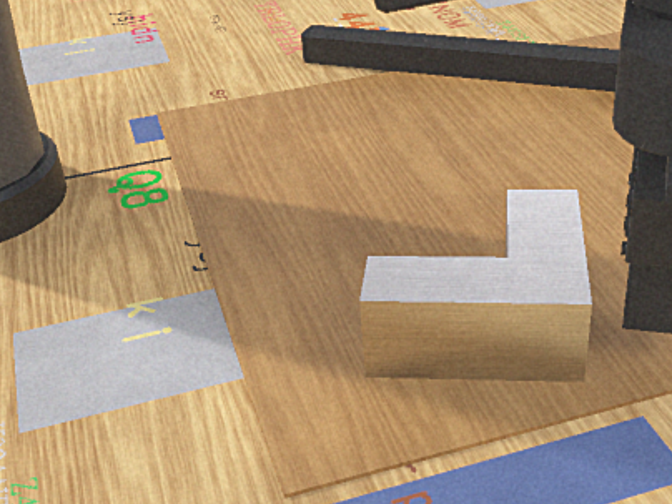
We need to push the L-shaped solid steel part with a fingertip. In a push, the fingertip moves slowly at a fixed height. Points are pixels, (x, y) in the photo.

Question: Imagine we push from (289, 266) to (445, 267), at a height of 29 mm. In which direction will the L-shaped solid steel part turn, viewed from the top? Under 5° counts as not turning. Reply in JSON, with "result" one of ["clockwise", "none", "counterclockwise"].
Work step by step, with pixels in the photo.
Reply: In the photo, it goes mostly right.
The center of mass is at (501, 295). Projected to the push's height, it's at (502, 267).
The push's line passes through the center of mass.
Pushing right, through the center of mass, slides it with almost no turn.
Answer: {"result": "none"}
